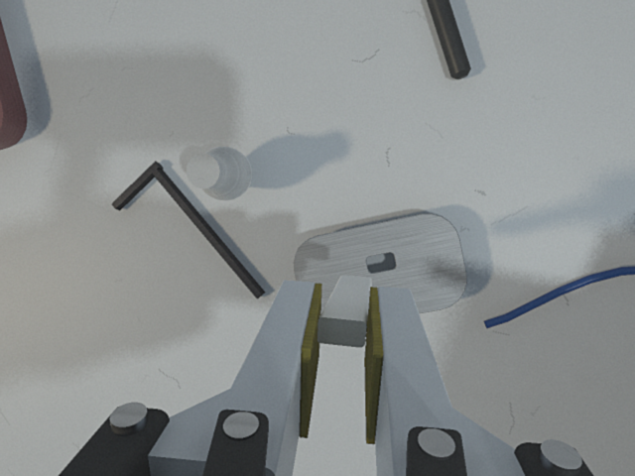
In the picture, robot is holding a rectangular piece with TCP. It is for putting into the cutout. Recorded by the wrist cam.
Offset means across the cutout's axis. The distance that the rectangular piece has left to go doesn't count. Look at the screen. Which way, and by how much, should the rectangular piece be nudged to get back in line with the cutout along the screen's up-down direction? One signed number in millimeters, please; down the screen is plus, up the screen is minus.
-1 mm

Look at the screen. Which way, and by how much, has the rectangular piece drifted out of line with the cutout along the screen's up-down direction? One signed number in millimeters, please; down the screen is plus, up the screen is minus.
+1 mm

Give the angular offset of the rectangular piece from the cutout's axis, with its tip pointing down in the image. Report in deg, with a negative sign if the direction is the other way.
0

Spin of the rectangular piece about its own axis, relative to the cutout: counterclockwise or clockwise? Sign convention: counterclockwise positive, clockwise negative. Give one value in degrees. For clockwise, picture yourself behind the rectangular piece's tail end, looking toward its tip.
-16

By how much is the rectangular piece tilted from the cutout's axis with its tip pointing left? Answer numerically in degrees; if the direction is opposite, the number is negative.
0
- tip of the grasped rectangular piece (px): (355, 284)
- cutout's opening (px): (381, 263)
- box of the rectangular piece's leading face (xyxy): [339, 274, 372, 294]
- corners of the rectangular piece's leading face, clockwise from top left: (340, 274), (372, 277), (370, 294), (339, 292)
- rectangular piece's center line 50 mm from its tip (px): (342, 329)
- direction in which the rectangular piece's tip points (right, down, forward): [0.14, -0.09, 0.99]
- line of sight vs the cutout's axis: 9°
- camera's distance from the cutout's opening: 19.0 cm

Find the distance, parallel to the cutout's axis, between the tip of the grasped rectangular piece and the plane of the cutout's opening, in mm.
Hard to tell when looking along the axis: roughly 37 to 57 mm. A look from the side would settle it.
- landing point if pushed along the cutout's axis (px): (361, 264)
